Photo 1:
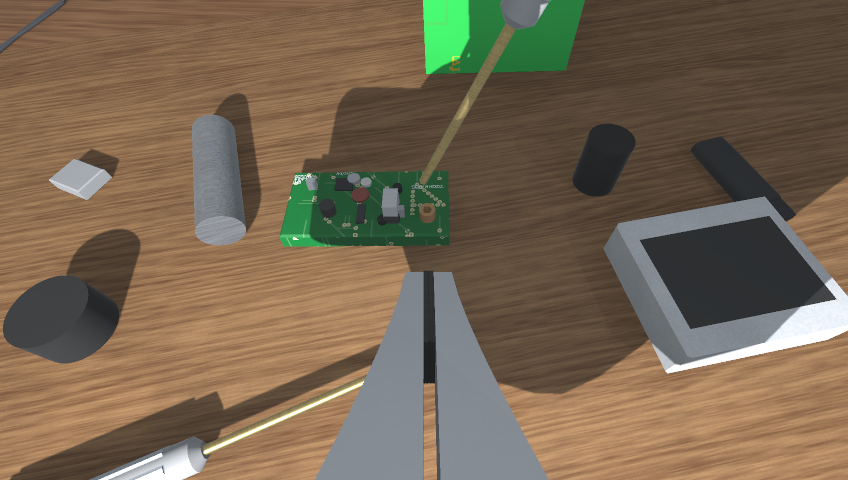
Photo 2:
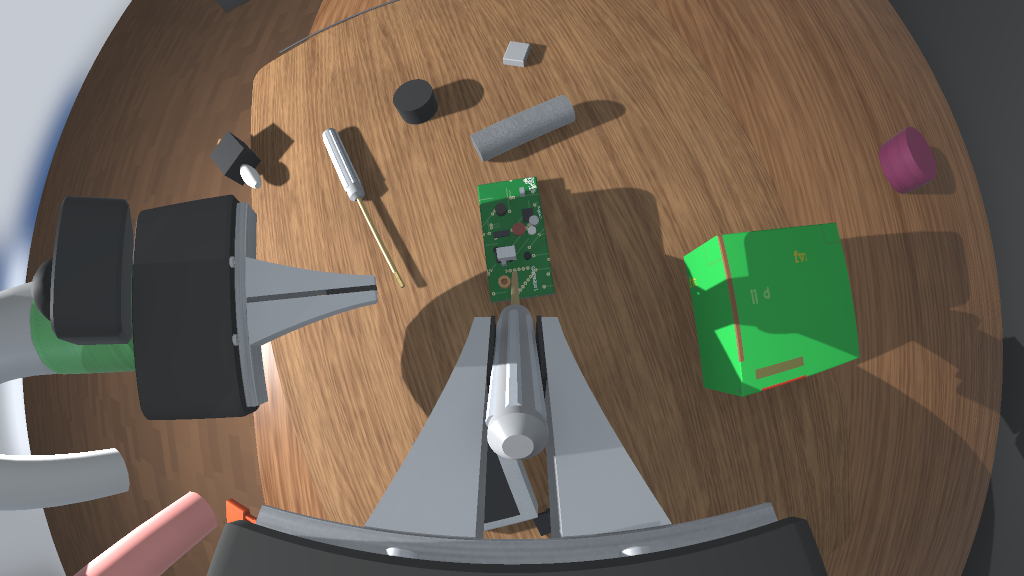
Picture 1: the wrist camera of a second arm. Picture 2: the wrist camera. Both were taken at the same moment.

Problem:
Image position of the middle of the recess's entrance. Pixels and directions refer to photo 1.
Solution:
(427, 209)

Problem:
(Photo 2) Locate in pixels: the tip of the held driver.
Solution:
(514, 273)

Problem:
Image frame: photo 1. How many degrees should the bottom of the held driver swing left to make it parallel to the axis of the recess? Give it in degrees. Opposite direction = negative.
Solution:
-23.3

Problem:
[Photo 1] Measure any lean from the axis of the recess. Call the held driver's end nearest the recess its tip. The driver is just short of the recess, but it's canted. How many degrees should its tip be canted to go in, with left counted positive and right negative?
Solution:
-23.3°

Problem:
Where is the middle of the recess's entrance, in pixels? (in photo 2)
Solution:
(504, 281)

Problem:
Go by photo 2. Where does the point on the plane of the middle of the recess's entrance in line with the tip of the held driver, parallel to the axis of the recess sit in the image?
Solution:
(515, 277)

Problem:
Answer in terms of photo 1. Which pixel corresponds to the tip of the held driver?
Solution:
(422, 182)

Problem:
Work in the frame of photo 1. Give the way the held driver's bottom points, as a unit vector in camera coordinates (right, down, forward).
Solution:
[-0.36, 0.52, 0.78]

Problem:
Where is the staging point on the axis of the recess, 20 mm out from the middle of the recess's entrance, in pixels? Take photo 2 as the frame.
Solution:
(500, 274)

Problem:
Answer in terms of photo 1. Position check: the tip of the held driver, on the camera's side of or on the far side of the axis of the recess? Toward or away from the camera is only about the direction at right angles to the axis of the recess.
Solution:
far side

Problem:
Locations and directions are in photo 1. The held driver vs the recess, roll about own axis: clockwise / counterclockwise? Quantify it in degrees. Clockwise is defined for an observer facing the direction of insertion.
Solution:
Hard to tell from this view: somewhere between 13.0 degrees clockwise and 24.0 degrees counterclockwise. I'd look again from closer, or from another side.

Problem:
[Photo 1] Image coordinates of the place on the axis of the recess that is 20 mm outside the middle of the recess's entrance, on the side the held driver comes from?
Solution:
(425, 176)

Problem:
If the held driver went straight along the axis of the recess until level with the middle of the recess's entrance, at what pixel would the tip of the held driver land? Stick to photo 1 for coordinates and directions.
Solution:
(423, 197)

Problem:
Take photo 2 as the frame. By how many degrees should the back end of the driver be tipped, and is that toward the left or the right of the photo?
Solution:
3.7°, toward the left.

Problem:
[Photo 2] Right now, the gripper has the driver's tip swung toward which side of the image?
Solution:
Left

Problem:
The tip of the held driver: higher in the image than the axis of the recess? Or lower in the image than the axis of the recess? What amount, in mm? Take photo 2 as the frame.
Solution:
higher, 2 mm

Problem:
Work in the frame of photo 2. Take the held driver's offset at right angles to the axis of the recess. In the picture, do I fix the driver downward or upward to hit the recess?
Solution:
Fix it downward in the picture.
